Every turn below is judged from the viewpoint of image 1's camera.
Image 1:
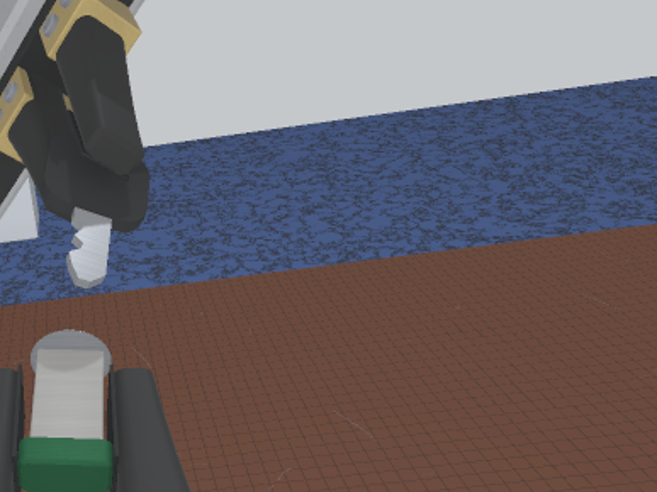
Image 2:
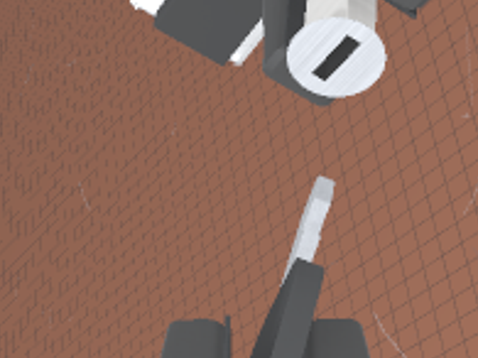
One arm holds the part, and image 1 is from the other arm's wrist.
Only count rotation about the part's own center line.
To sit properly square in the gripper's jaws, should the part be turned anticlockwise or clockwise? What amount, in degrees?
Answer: 16° clockwise

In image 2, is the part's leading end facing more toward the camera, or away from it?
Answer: Away

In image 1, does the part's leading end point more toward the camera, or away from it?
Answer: Toward
